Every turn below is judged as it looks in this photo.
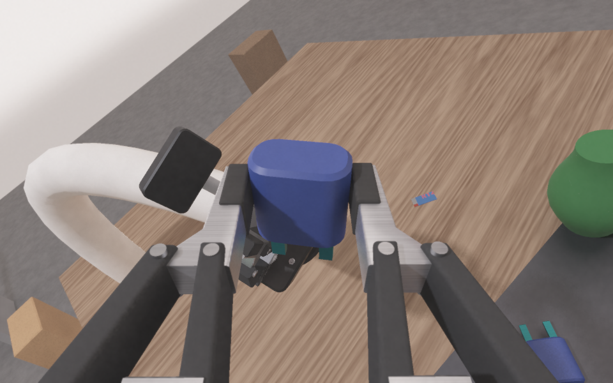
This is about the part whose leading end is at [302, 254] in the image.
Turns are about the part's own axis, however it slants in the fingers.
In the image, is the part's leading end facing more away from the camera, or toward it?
Away
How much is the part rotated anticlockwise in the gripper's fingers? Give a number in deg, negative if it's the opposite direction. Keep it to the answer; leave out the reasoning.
-9
